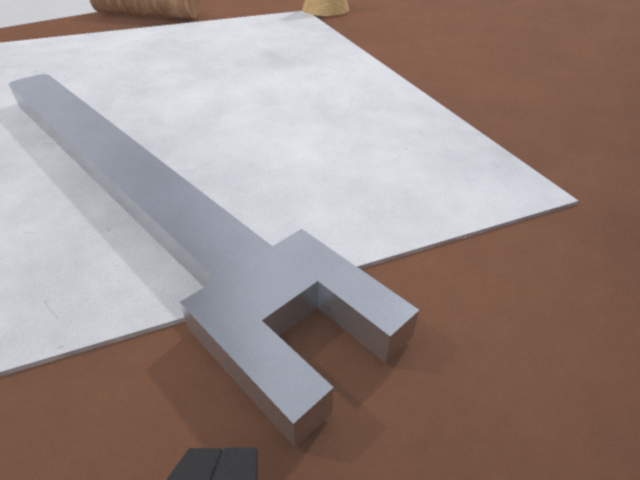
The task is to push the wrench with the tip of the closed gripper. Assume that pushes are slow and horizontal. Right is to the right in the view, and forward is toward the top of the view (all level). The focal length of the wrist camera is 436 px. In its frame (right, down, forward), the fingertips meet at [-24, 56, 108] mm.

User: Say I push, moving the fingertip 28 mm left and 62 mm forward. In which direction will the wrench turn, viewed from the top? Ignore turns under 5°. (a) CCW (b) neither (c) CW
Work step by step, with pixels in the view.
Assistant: The push goes from [222, 465] to [173, 281].
In the view, it goes mostly up.
The center of mass is at [147, 189]. Projected to the push's height, it's at [146, 183].
The push's line passes through the center of mass.
Pushing up, through the center of mass, slides it with almost no turn.
Answer: b
